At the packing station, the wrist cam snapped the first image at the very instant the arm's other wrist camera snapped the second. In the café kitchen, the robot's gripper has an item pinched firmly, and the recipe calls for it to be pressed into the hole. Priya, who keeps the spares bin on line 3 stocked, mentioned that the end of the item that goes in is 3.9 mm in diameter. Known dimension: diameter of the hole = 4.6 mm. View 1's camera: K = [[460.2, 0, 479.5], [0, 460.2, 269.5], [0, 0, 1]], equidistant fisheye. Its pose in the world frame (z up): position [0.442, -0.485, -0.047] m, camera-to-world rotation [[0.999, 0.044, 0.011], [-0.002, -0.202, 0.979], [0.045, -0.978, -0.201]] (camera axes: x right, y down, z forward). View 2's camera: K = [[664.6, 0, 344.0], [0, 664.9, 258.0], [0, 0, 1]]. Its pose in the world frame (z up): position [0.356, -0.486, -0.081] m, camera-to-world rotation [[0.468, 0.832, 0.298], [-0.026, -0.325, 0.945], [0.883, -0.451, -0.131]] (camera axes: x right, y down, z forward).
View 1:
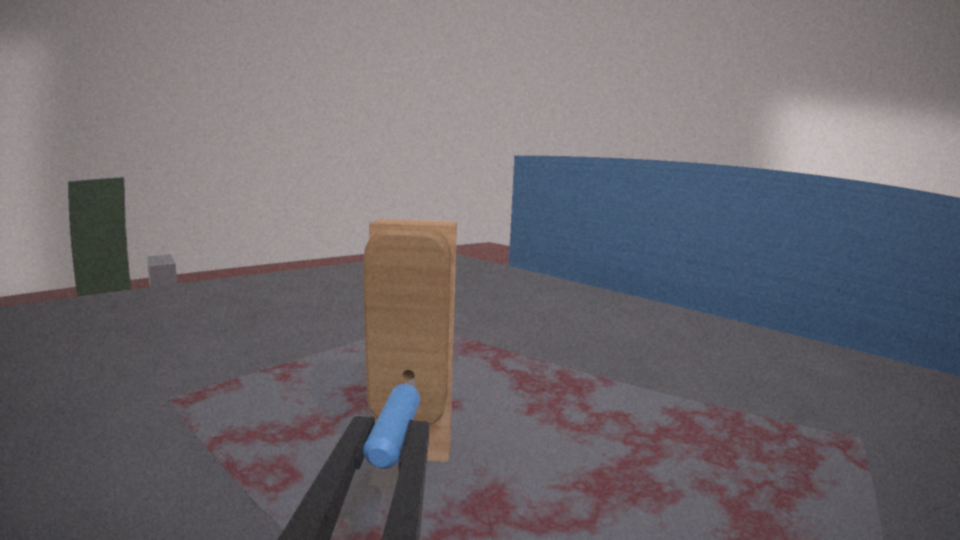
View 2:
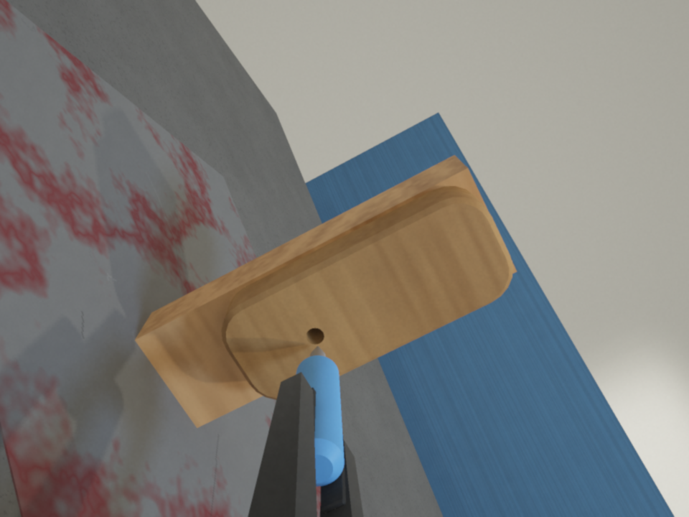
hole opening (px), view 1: [408, 375]
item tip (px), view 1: [413, 379]
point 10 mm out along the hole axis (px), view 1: [404, 387]
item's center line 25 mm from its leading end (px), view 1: [399, 410]
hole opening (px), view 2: [315, 336]
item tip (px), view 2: [317, 347]
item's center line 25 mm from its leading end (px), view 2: [317, 394]
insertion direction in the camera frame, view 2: [-0.03, -0.32, 0.95]
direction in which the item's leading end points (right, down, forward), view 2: [-0.03, -0.28, 0.96]
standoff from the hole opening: 2.1 mm
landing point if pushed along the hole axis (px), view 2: [317, 343]
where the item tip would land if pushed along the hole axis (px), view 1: [414, 376]

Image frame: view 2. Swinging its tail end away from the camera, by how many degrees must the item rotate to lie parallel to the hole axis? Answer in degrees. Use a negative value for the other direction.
2.8

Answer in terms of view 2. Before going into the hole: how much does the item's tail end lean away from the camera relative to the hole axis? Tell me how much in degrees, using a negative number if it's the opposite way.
-2.8

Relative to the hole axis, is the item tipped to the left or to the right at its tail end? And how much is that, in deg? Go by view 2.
0.4 deg right

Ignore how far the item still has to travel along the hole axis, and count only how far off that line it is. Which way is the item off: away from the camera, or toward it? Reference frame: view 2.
away

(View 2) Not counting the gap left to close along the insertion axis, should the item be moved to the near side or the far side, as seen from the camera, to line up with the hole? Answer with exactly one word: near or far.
near

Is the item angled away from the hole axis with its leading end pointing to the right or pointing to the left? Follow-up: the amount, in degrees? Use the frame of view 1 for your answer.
2.6 deg right

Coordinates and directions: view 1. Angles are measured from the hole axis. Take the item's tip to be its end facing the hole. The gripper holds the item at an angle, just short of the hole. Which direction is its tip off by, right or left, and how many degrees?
Right, 2.6 degrees
